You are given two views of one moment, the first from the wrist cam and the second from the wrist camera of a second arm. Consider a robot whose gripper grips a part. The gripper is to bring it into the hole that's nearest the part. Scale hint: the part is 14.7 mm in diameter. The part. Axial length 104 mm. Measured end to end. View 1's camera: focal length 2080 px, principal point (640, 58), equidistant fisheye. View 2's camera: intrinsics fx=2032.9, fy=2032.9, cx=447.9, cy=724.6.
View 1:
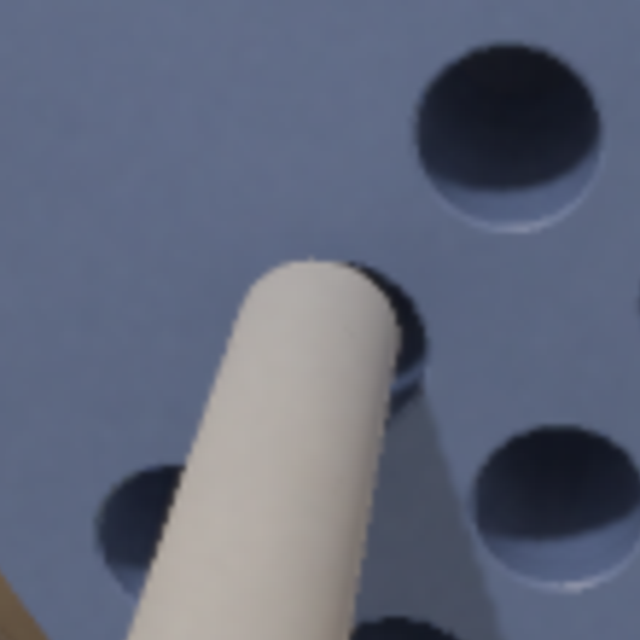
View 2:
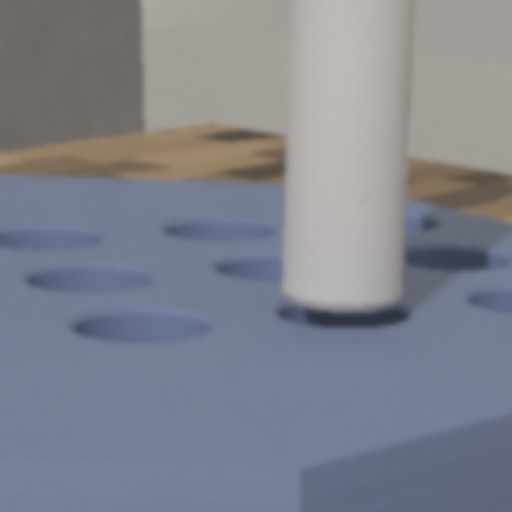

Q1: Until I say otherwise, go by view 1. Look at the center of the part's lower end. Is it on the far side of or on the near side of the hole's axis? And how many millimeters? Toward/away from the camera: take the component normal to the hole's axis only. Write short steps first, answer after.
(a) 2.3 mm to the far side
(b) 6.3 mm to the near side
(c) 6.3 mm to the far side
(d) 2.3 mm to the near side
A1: View 1: tip at (318, 330), hole at (337, 351)
View 2: tip at (341, 301), hole at (343, 311)
Let g be the gap along the axis, d the offset away from view 1's camera, and s the offset to the right in view 1
s ≈ -2.2 mm
In view 1 it looks -1.4 mm out along the axis: 0.38 g + 0.92 d + 0.01 s = -1.4
In view 2 it looks 1.2 mm out along the axis: 0.97 g + 0.15 d + 0.18 s = 1.2
Solving: g = 2.0 mm, d = -2.3 mm
=> d

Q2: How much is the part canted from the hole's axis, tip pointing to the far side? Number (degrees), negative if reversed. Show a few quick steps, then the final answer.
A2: If it were straight, the part would be seen about 22° from end-on
It's seen about 25° from end-on
Its back end leans 25 - 22 = 3° to the far side, so its tip points to the near side
=> -3

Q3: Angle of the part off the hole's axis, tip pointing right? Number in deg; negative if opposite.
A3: -1
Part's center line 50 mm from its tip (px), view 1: (245, 622)
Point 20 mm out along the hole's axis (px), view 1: (313, 438)
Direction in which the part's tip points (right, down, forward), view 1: [-0.04, -0.29, 0.96]
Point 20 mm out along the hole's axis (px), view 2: (345, 149)
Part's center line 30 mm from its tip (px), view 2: (351, 48)
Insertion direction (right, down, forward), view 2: [-0.04, 0.91, 0.42]
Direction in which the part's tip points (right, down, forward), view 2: [-0.06, 0.93, 0.37]
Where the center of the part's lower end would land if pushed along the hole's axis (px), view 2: (341, 317)
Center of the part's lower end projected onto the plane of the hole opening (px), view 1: (321, 322)
